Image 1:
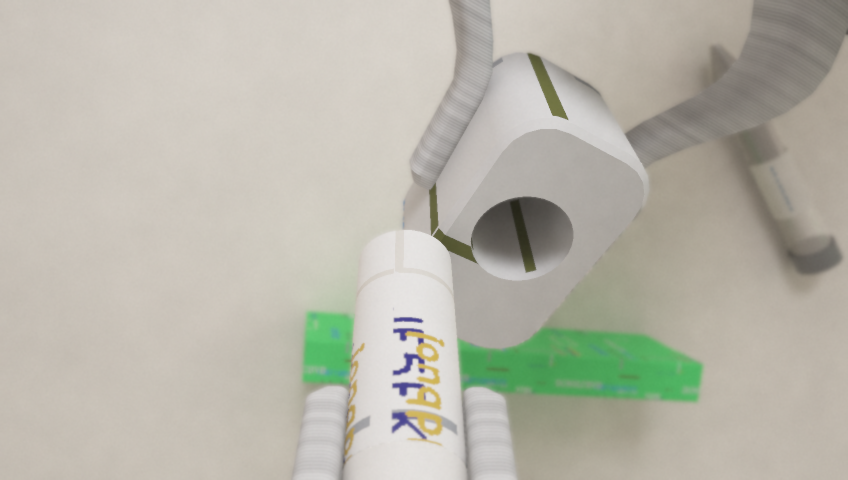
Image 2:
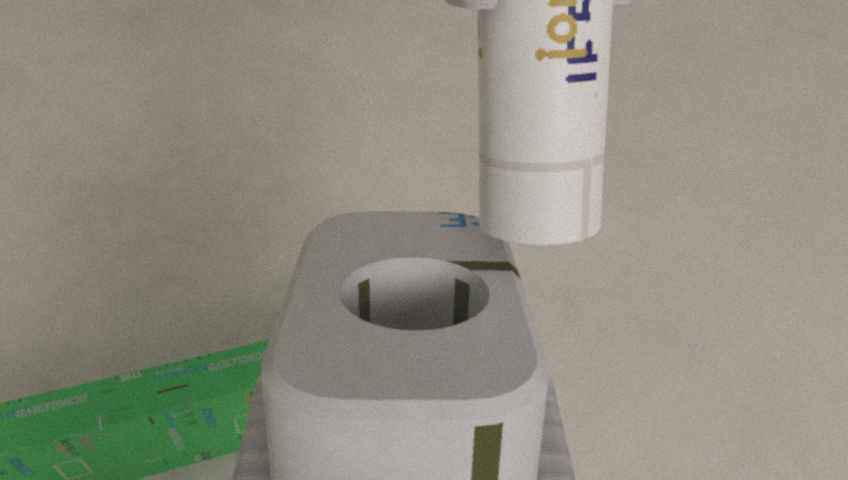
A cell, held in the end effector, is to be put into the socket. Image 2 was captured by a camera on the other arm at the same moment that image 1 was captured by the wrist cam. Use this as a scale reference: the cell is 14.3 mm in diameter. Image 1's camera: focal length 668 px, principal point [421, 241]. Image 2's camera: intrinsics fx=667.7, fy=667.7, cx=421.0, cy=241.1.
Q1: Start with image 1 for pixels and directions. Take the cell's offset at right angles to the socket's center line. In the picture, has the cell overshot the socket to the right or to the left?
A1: It has overshot to the left.

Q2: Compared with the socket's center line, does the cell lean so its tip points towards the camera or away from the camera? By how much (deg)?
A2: Towards, 5.8 degrees

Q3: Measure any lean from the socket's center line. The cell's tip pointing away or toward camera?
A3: toward

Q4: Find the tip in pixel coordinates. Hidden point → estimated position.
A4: [404, 263]

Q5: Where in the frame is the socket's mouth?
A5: [521, 240]

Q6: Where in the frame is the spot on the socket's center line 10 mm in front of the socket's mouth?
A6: [531, 280]

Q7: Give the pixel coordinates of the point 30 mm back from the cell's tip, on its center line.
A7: [404, 432]

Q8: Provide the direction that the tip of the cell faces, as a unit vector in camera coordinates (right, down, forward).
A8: [-0.02, -0.66, 0.76]

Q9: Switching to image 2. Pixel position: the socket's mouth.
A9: [414, 290]

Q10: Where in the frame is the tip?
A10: [538, 227]

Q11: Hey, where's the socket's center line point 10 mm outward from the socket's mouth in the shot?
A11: [415, 203]

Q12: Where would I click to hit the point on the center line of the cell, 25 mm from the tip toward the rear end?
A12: [543, 7]

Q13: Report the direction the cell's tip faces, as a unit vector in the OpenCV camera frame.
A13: [0.04, 0.94, 0.34]

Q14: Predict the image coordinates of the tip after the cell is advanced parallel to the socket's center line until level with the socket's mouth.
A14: [536, 248]

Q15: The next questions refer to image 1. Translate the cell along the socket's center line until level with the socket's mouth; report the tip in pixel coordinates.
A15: [405, 252]
